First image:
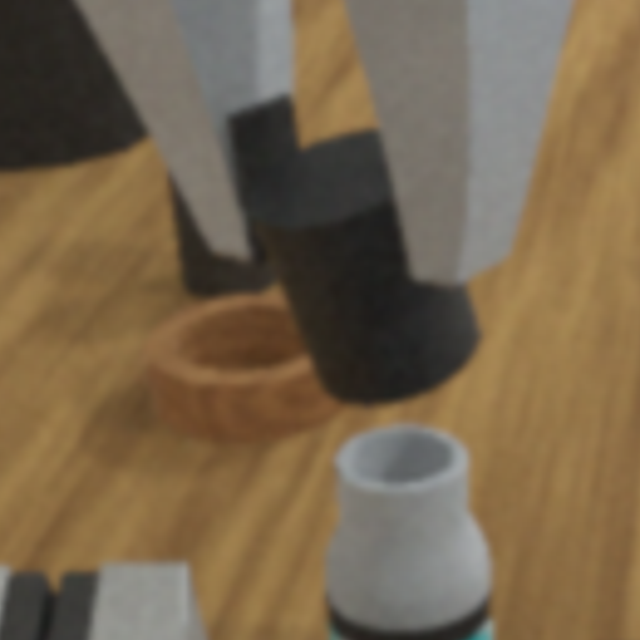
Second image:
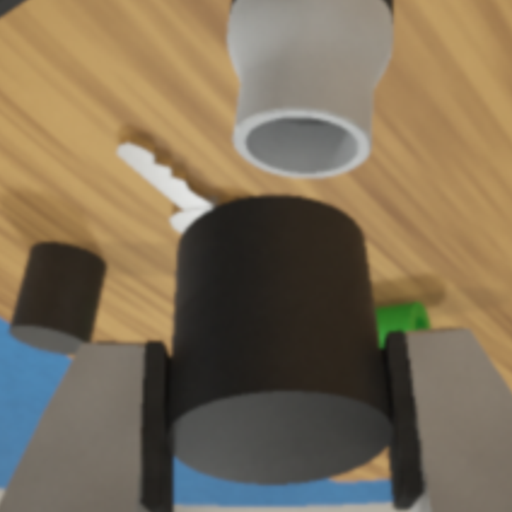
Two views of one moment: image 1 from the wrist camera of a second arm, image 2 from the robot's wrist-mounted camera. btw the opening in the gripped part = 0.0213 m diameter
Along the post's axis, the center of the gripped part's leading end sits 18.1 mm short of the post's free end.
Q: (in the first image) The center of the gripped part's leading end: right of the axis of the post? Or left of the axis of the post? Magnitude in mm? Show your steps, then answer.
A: Leading end at (399, 355), post at (401, 456)
Gap along the axis ≈ 18.1 mm
Pushed straight on, it lands at (405, 468)
Its miss has a component of 3.7 px right
Scale that way ≈ 6.84 px/mm
Offset = 3.7 / 6.84 = 0.5 mm
So: 0.5 mm right
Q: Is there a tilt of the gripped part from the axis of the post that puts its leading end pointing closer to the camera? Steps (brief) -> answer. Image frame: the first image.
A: If it were straight, the gripped part would be seen about 64° from end-on
It's seen about 58° from end-on
Its back end leans 64 - 58 = 6° closer to the camera, so its leading end points farther from the camera
So: no
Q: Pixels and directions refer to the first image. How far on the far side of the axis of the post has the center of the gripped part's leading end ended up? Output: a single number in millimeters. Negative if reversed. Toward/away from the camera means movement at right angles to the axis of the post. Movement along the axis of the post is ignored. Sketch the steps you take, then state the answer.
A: The first image: leading end at (399, 355), post at (401, 456)
The second image: leading end at (271, 252), post at (302, 146)
Let g be the gap along the axis, d the offset away from the first image's camera, and s the offset to the right in the first image
s ≈ 0.5 mm
In the first image it looks 14.1 mm out along the axis: 0.87 g + 0.49 d = 14.1
In the second image it looks -2.7 mm across the axis (right is positive): 0.66 d - 0.75 s = -2.7
Solving: g = 18.2 mm, d = -3.5 mm
So: -3.5
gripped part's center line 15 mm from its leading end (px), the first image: (367, 264)
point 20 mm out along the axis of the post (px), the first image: (394, 332)
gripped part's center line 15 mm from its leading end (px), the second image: (275, 346)
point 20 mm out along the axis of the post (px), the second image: (291, 273)
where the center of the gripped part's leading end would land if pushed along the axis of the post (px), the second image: (283, 137)
